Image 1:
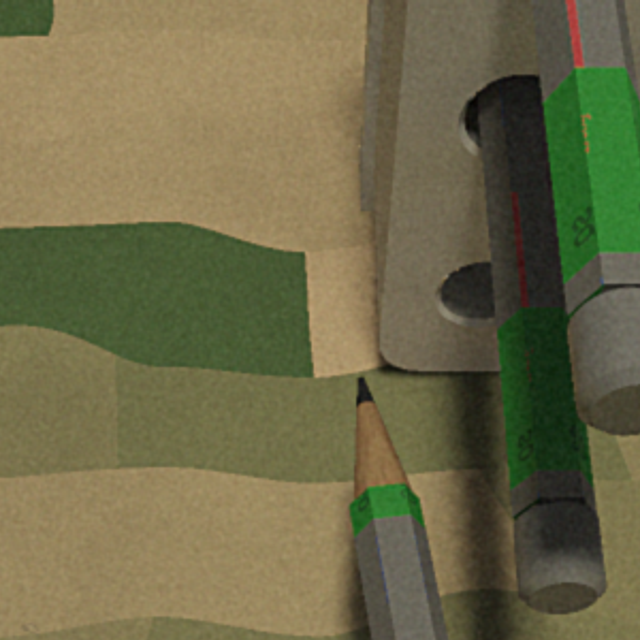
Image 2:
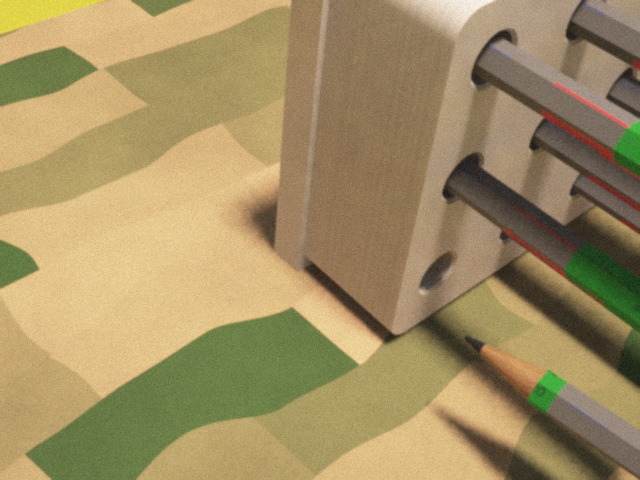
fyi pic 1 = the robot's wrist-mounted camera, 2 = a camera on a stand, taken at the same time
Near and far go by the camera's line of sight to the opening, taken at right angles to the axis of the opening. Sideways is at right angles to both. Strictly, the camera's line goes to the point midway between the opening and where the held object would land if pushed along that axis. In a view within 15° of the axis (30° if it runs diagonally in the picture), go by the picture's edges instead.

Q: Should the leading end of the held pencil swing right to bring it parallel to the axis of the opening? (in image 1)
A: yes
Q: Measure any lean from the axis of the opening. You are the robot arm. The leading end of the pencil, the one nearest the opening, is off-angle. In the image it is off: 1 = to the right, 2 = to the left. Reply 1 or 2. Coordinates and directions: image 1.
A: 2
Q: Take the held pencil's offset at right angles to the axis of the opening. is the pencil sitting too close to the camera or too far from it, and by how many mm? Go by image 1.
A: too close to the camera, 13.0 mm
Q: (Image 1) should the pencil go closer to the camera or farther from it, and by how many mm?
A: farther from the camera, 13.0 mm
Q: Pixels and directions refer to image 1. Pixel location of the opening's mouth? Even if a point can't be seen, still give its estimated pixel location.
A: (483, 295)
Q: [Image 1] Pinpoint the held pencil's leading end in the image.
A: (360, 378)
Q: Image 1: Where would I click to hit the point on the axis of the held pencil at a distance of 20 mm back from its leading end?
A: (385, 508)
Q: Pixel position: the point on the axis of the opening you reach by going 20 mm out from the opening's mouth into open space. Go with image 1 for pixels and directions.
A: (492, 407)
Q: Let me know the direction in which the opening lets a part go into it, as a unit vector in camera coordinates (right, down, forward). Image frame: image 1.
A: [0.00, -0.90, 0.45]
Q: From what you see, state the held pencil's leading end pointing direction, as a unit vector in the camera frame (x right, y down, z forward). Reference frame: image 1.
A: [-0.13, -0.89, 0.44]
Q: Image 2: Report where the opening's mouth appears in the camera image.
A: (438, 273)
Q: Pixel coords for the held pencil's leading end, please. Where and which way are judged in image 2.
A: (465, 336)
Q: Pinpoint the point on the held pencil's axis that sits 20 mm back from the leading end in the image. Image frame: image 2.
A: (542, 389)
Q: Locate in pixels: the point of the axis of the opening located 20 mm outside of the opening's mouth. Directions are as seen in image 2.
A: (497, 320)
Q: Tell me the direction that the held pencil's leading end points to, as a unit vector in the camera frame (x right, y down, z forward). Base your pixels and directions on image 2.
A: [-0.75, -0.51, 0.43]
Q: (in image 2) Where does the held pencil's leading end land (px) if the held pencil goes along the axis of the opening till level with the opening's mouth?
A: (392, 275)
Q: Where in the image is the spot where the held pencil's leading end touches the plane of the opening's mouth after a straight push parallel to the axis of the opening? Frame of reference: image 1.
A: (357, 242)
